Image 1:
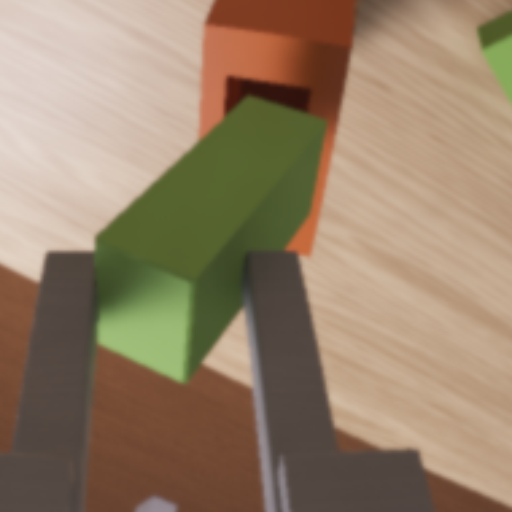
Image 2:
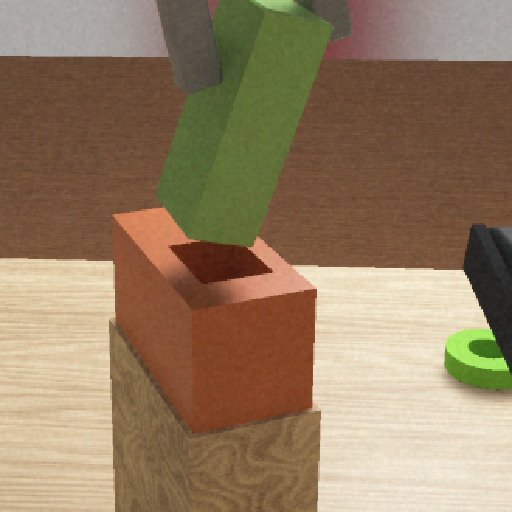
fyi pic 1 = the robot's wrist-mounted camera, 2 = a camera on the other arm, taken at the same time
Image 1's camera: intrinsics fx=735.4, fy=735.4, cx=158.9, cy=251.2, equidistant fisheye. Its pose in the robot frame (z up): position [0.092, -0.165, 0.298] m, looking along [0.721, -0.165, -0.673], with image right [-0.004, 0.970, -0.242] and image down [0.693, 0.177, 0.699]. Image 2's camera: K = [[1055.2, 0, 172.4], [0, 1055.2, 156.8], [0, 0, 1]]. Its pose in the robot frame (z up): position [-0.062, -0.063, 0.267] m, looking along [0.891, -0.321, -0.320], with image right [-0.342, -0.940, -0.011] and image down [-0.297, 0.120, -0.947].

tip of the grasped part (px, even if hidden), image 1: (281, 154)
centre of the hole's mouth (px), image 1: (263, 126)
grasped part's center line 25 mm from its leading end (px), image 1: (240, 202)
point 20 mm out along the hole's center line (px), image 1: (253, 171)
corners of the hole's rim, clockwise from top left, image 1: (226, 74), (311, 88), (297, 175), (219, 162)
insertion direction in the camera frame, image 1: [0.24, -0.70, 0.67]
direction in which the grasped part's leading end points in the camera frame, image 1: [0.51, -0.54, 0.67]
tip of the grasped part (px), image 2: (202, 222)
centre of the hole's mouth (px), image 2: (219, 258)
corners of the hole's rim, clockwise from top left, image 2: (167, 246), (234, 235), (274, 272), (202, 284)
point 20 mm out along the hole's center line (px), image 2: (219, 197)
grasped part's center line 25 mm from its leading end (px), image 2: (228, 145)
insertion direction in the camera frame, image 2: [0.01, 0.95, 0.32]
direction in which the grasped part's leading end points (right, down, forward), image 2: [-0.30, 0.90, 0.31]
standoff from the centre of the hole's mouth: 13.9 mm
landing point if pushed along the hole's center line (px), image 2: (202, 264)
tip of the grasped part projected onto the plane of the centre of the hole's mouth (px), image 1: (287, 124)

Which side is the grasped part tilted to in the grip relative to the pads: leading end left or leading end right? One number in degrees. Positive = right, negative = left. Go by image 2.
-31

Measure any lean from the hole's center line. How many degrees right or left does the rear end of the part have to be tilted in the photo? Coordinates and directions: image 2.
18° left.

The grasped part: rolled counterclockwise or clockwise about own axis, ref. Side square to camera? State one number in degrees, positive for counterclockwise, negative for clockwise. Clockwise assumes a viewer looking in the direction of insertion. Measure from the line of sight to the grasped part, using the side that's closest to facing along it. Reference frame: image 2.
30

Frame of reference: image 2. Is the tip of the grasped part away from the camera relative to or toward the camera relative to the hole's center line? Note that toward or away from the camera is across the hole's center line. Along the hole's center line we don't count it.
toward

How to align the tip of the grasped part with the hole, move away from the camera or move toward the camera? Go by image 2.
away

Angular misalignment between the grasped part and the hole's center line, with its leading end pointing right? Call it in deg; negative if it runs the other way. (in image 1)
17

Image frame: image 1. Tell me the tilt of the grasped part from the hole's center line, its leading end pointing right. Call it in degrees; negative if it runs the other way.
17
